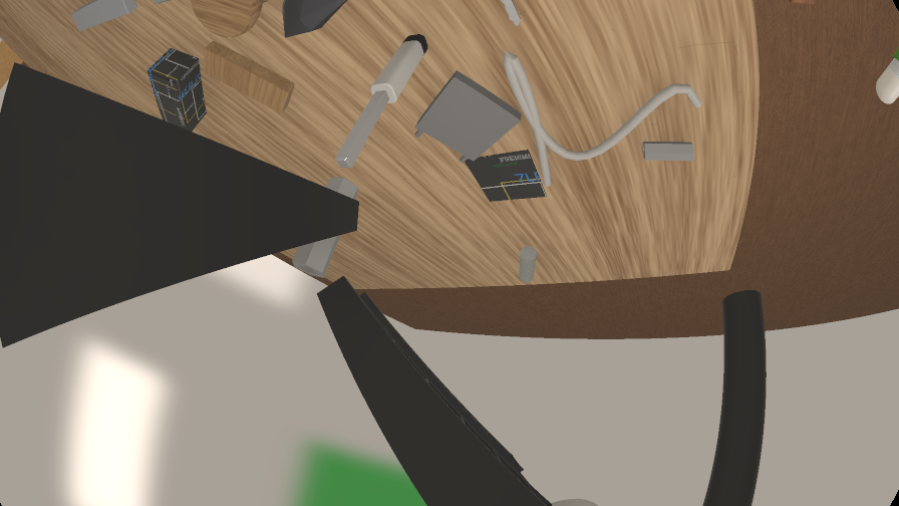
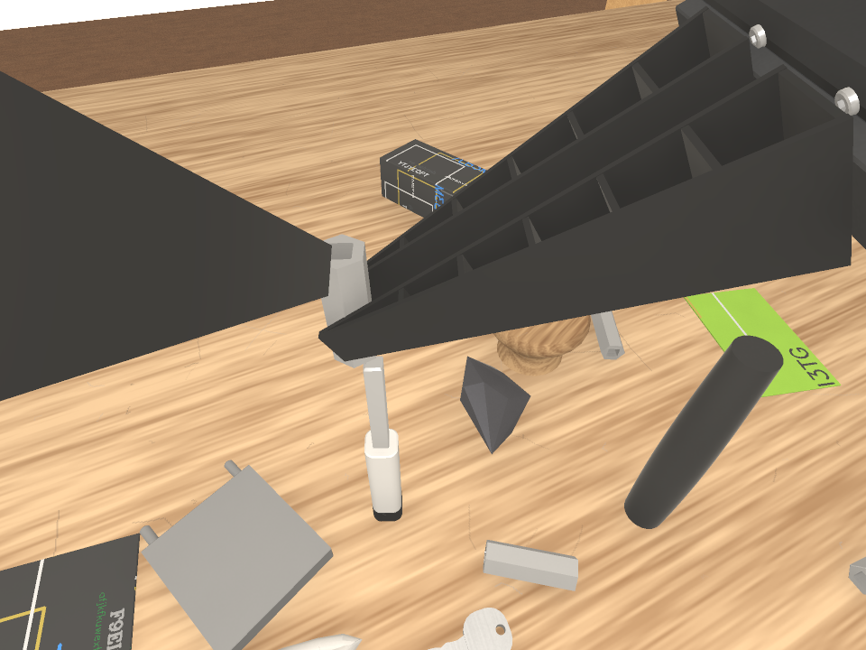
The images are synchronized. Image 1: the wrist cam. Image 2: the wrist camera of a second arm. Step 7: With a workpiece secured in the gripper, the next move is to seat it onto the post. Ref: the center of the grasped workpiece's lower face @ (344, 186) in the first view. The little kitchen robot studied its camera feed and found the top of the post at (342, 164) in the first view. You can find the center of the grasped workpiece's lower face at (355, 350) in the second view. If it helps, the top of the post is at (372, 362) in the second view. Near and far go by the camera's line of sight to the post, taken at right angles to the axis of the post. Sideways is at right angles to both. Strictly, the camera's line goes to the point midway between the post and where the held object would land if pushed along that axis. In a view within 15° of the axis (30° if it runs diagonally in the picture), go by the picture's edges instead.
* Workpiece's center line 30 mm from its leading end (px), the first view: (316, 248)
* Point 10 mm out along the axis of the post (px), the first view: (333, 182)
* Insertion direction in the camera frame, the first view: [0.23, -0.88, 0.42]
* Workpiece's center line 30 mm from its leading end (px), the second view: (343, 278)
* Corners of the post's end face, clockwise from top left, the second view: (365, 356), (381, 355), (380, 368), (364, 368)
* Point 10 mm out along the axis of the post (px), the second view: (370, 341)
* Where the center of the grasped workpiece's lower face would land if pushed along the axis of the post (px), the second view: (358, 367)
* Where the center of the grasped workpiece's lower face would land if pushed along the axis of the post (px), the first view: (351, 170)

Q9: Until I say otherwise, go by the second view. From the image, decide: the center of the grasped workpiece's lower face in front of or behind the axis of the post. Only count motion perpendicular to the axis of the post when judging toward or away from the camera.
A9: In front

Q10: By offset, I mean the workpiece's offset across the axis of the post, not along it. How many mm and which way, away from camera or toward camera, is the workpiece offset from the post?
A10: 1.6 mm toward the camera.

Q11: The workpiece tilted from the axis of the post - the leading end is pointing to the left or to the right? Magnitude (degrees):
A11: Right, 1.1 deg

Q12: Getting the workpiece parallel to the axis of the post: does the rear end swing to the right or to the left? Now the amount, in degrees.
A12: Right, 1.1 deg

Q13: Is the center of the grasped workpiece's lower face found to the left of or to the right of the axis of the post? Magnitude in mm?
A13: Left, 4.9 mm

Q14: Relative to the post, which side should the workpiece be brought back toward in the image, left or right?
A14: Right

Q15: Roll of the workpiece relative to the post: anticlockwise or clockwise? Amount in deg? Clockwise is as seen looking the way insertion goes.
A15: 0.0 deg
